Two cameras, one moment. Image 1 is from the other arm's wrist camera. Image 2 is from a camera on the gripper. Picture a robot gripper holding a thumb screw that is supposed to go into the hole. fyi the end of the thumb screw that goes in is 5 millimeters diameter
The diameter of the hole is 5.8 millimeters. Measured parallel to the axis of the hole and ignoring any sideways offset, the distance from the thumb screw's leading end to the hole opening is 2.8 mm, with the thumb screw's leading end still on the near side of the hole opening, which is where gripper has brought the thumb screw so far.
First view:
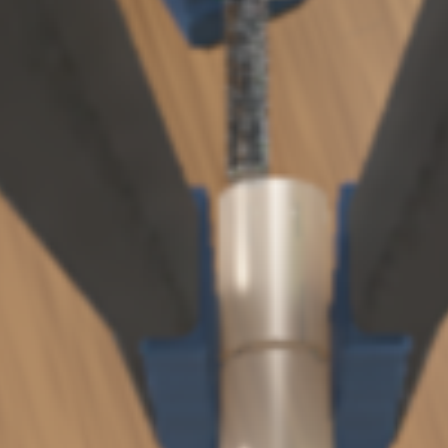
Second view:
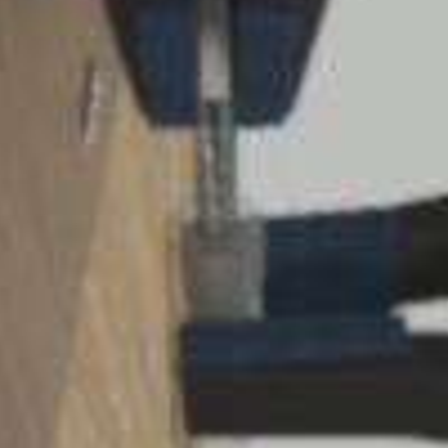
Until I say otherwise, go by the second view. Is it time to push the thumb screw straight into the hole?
No. Shift the thumb screw 2.8 mm farther from the camera. Then slide it straight in.
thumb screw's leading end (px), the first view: (247, 180)
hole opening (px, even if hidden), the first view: (273, 203)
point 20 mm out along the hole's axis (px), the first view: (271, 43)
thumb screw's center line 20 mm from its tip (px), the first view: (246, 21)
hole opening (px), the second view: (214, 220)
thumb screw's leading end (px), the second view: (216, 220)
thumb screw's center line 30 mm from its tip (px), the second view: (216, 24)
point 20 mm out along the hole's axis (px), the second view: (216, 97)
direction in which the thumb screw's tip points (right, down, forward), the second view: [-0.02, 0.73, 0.68]
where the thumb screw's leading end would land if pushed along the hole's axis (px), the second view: (216, 236)
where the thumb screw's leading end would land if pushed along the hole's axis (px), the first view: (248, 203)
